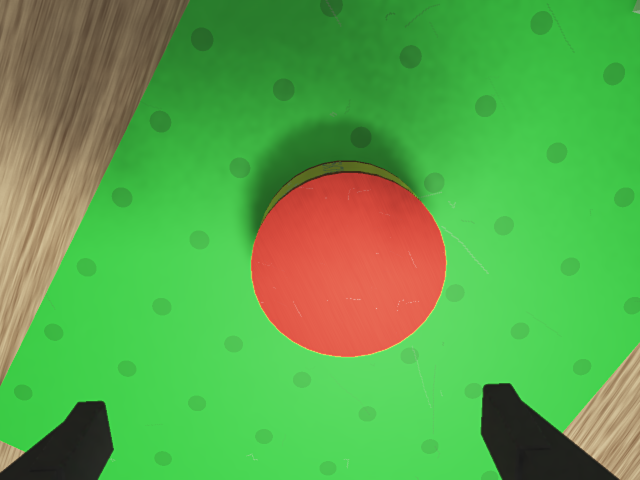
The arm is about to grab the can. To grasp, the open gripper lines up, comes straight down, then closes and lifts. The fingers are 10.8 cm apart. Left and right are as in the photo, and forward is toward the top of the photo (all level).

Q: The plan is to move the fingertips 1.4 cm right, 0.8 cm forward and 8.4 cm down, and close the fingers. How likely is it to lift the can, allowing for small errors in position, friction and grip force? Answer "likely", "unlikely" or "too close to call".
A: too close to call
